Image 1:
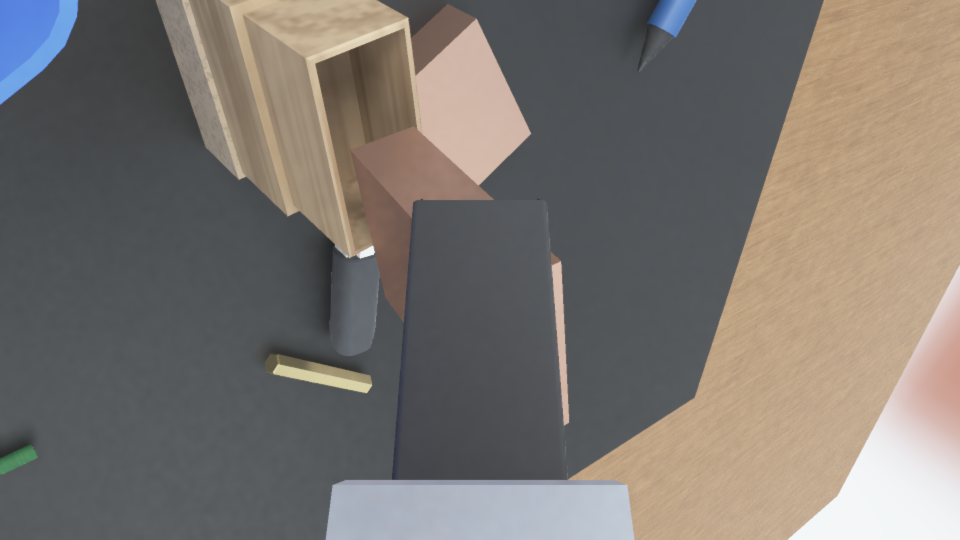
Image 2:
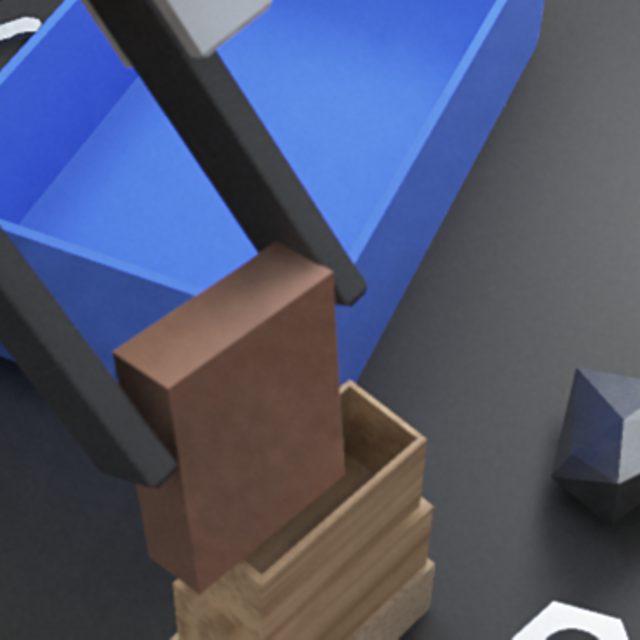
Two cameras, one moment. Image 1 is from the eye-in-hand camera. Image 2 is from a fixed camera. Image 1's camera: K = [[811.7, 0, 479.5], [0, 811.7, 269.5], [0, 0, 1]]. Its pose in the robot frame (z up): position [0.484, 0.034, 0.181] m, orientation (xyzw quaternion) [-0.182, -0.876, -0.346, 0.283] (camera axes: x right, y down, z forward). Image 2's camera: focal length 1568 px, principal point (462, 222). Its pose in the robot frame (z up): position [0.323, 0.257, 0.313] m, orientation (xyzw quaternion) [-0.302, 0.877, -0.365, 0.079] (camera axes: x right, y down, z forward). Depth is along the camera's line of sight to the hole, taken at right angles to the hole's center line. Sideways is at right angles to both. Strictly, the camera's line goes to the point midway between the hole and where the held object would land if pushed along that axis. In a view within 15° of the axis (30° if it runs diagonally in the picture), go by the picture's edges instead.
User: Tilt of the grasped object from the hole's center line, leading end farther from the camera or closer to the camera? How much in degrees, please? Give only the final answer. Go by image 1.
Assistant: 7.7° farther

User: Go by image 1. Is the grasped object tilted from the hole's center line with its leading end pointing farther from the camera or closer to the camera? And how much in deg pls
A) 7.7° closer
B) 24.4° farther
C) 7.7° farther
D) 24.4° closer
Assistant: C

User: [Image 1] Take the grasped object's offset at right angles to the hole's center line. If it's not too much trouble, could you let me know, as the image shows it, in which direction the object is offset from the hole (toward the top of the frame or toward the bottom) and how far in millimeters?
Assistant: Toward the bottom of the frame, 8.2 mm

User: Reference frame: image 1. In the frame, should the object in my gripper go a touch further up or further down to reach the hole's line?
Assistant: up

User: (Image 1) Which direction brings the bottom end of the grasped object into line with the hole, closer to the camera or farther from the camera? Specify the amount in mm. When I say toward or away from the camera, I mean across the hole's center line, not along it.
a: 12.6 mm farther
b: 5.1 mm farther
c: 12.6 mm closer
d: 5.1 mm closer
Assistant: c

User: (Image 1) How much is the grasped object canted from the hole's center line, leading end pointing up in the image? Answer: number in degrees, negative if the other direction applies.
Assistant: 5.5

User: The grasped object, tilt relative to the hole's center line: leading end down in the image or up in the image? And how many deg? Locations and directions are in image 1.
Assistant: 5.5° up

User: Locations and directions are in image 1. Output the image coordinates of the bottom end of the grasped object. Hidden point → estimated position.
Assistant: (398, 217)

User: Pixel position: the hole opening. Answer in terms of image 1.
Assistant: (378, 146)

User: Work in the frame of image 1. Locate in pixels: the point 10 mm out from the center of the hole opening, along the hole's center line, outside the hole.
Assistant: (408, 169)

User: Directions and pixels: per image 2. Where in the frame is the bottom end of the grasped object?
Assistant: (249, 514)

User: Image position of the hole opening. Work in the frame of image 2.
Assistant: (308, 475)

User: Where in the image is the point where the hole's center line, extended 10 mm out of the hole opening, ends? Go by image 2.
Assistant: (308, 444)

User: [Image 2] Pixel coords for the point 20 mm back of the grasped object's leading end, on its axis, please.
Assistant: (240, 437)

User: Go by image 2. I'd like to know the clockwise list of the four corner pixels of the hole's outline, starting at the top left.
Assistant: (192, 514), (349, 385), (417, 438), (261, 575)

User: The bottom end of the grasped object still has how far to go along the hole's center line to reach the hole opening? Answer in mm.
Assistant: 3.5 mm

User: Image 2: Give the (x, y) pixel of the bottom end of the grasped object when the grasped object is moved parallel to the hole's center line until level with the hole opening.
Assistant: (250, 525)

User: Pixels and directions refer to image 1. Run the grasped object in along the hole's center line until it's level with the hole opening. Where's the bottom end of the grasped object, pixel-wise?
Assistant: (389, 209)

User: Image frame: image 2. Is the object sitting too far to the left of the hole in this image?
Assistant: Yes

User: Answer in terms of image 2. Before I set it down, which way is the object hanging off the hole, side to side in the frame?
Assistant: Left
